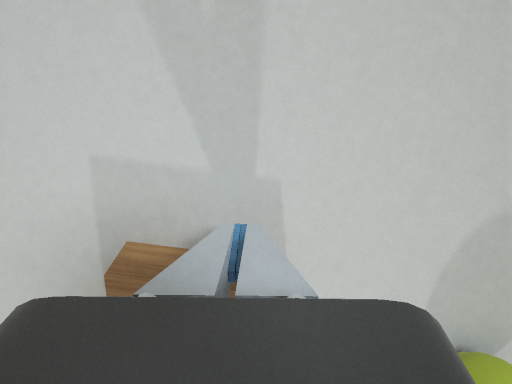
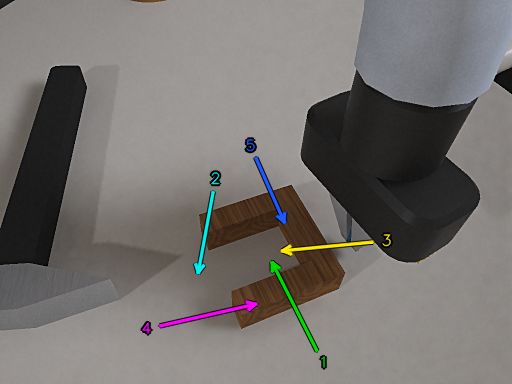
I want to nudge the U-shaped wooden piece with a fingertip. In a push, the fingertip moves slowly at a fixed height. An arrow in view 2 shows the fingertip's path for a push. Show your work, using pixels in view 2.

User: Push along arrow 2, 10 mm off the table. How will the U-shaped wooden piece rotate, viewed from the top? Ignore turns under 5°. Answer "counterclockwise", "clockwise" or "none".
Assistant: Center of mass: (277, 248)
Path: (213, 192) to (198, 272)
Looking along the push, its line passes 50 mm right of the center of mass.
Pushing on the right turns it counterclockwise.
Answer: counterclockwise
